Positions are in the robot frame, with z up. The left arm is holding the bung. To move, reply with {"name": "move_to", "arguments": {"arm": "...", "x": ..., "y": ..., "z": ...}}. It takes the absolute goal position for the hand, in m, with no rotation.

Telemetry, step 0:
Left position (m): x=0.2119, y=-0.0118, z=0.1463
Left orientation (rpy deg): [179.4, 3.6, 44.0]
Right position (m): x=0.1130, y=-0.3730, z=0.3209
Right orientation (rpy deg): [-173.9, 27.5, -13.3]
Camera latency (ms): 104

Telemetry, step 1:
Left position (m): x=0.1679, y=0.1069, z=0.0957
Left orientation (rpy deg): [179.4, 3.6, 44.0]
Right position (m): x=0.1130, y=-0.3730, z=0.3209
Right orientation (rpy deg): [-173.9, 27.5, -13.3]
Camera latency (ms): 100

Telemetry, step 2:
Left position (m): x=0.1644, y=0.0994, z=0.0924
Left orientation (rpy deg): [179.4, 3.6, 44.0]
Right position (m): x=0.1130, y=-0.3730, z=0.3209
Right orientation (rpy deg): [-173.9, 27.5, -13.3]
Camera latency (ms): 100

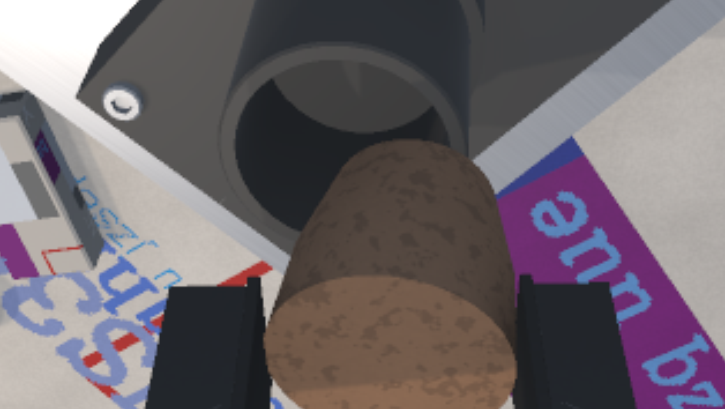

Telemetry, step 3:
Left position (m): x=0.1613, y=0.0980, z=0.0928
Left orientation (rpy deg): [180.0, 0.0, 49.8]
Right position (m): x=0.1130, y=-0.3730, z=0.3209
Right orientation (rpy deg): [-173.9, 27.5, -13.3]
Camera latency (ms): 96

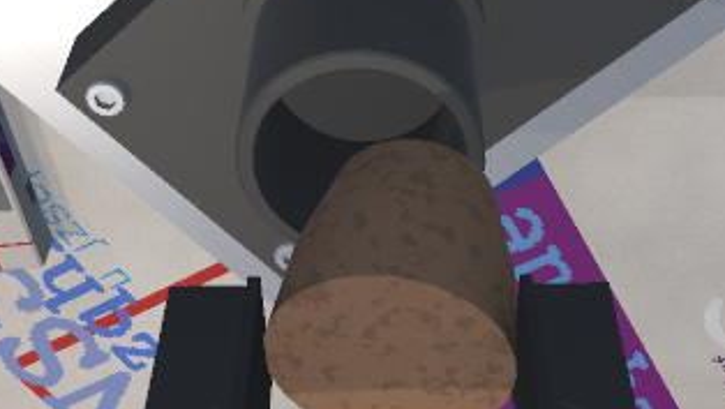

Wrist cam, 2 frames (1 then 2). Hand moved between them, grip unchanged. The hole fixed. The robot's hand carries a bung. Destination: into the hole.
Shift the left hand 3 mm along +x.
{"name": "move_to", "arguments": {"arm": "left", "x": 0.1643, "y": 0.0980, "z": 0.0928}}
